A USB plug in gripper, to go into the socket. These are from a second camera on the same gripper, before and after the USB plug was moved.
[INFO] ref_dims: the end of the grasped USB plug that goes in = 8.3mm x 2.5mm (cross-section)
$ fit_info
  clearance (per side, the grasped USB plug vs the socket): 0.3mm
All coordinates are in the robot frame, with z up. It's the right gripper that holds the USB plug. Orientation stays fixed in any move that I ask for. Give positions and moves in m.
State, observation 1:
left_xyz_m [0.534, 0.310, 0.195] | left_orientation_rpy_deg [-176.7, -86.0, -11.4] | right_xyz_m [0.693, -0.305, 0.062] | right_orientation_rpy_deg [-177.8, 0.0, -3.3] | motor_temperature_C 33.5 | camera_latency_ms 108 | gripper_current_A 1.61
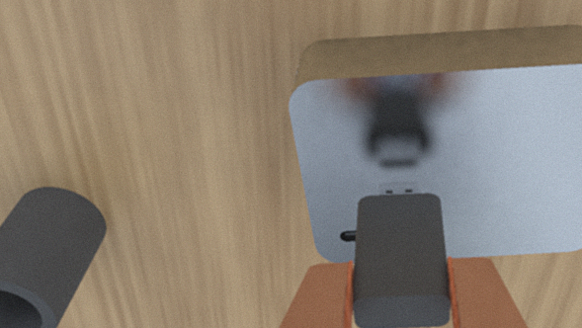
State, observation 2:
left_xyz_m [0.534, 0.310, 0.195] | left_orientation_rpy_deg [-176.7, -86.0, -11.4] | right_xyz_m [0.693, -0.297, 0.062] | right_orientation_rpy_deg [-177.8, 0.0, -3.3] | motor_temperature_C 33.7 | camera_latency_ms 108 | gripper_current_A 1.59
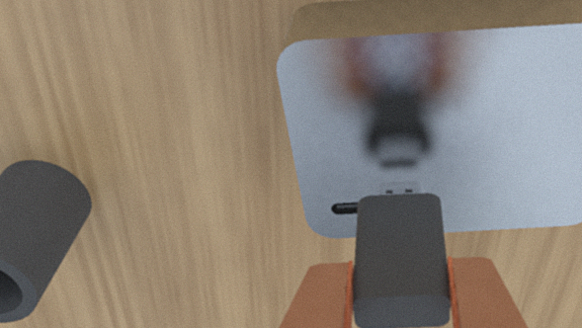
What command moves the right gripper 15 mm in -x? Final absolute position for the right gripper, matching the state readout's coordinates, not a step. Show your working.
Now at [0.693, -0.297, 0.062]
Move by [-0.015, 0.000, 0.000]
x: 0.693 - 0.015 = 0.678
y: -0.297 + 0.000 = -0.297
z: 0.062 + 0.000 = 0.062
So: [0.678, -0.297, 0.062]

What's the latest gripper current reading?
1.59 A
